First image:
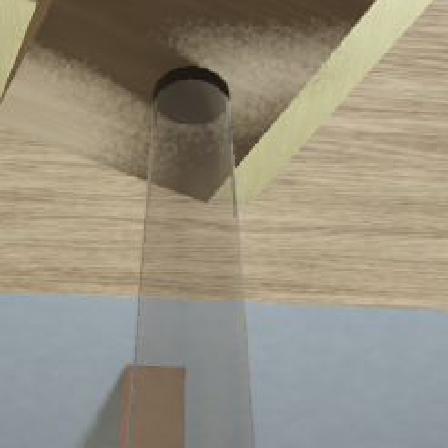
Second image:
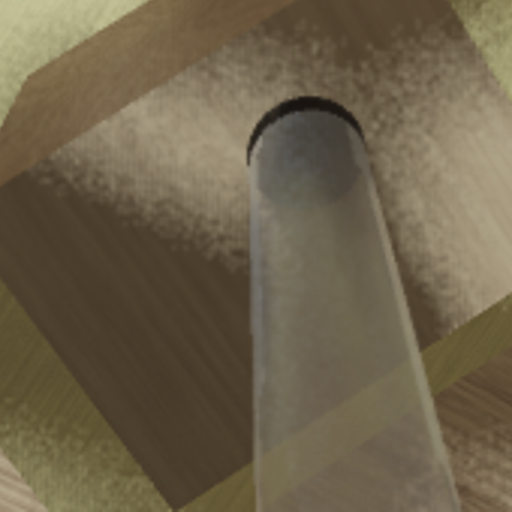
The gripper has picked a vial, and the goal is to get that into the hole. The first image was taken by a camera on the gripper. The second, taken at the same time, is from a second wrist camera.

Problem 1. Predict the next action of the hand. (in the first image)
It's lined up and straight, so guide it straight in.
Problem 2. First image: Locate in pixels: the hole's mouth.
(191, 96)
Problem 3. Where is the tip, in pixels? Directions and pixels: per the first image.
(191, 106)
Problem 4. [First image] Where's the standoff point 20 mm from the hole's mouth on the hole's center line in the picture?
(191, 168)
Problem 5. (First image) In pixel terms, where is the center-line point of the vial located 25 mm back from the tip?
(191, 204)
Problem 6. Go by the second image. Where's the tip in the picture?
(308, 163)
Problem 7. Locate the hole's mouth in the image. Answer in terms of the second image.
(306, 153)
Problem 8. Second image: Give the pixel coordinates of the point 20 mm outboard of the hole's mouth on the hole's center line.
(317, 229)
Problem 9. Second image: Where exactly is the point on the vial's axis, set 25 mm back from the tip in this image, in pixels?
(322, 267)
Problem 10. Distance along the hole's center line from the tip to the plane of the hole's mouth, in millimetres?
3 mm
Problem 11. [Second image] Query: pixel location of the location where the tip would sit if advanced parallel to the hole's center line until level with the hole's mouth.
(306, 153)
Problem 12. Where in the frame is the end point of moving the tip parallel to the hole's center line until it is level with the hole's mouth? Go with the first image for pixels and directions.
(191, 96)
